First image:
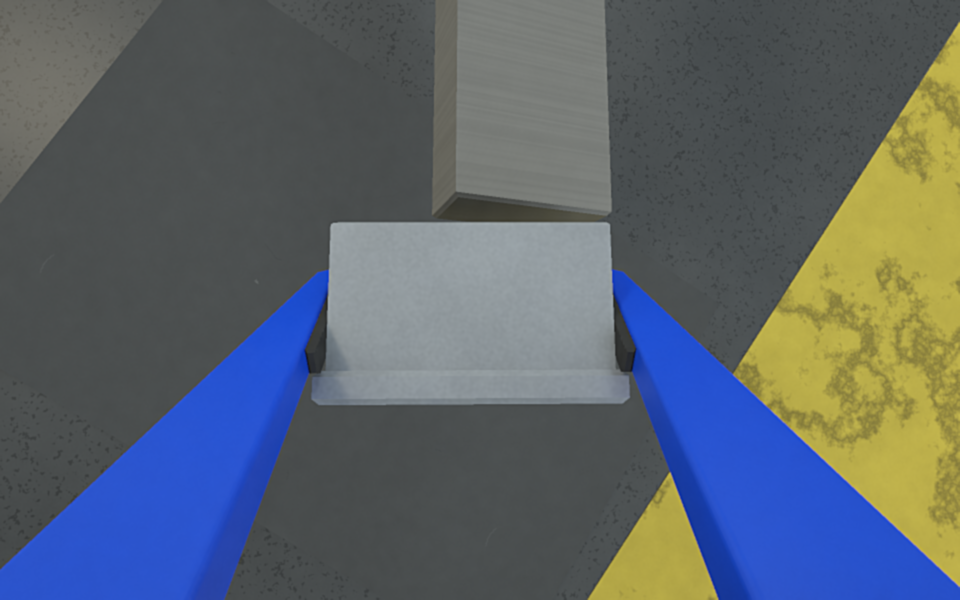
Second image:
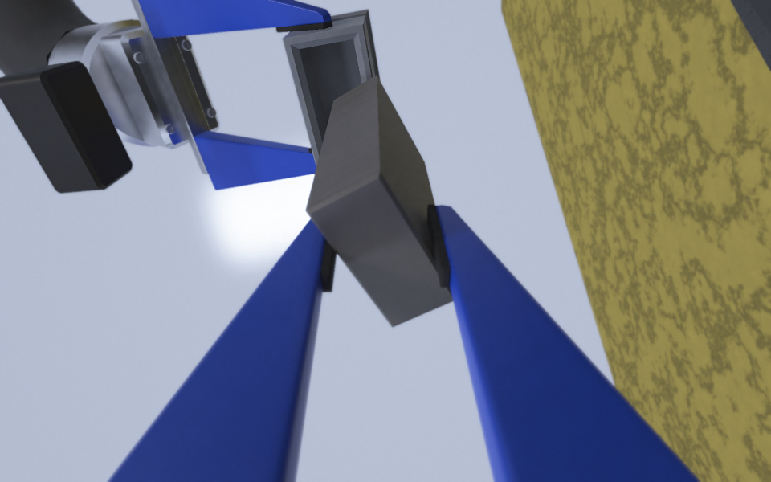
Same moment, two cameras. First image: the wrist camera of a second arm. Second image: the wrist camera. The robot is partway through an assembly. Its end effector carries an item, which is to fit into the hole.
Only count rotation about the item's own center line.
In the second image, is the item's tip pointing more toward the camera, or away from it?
away
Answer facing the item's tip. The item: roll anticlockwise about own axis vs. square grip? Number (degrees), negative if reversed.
-27
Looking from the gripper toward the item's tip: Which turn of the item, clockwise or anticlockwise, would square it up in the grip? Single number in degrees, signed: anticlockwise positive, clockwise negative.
-27
